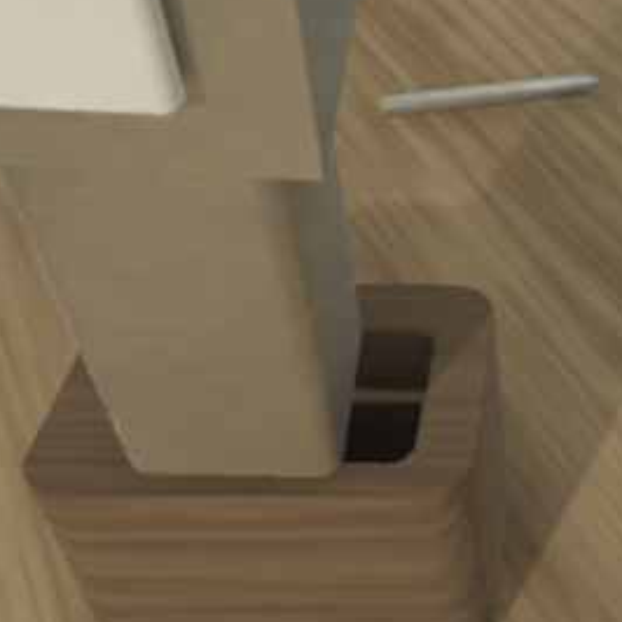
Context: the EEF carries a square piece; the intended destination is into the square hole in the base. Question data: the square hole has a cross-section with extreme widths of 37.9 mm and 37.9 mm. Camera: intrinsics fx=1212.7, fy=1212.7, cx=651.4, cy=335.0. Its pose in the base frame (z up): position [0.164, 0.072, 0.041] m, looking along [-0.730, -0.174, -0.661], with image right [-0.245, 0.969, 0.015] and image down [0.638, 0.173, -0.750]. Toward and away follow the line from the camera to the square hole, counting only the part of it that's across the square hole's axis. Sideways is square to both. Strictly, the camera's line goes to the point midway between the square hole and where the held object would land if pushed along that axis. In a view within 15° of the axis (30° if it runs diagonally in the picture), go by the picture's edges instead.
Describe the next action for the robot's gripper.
Swing the square piece's top 11° away from the camera, pivoting on its tip. Move the square piece 14 mm right and 9 mm away from the camera. Then slide it straight in.
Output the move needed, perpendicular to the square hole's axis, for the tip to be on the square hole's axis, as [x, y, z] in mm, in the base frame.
[-15.6, 6.3, 0.0]
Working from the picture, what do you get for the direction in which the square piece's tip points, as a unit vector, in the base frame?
[-0.15, -0.12, -0.98]
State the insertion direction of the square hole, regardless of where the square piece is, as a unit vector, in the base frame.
[0.00, 0.00, -1.00]
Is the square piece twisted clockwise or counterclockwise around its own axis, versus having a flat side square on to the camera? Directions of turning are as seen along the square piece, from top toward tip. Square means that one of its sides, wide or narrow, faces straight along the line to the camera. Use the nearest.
Clockwise
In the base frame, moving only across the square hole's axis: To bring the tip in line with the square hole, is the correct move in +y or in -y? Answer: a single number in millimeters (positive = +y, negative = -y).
6
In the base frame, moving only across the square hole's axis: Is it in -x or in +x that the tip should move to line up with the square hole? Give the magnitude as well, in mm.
16 mm -x
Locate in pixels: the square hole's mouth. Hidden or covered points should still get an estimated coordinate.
[330, 390]
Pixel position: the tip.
[251, 389]
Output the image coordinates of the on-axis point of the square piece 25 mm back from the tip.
[227, 303]
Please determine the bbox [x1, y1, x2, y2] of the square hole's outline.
[210, 327, 436, 460]
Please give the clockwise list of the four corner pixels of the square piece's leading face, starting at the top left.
[169, 308], [364, 315], [340, 477], [123, 472]
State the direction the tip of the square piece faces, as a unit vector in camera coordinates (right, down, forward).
[-0.09, 0.62, 0.78]
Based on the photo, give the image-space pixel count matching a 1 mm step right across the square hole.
5.1
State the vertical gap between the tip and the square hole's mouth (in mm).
13
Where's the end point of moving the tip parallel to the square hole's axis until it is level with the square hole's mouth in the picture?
[264, 438]
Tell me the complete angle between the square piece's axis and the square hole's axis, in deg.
11
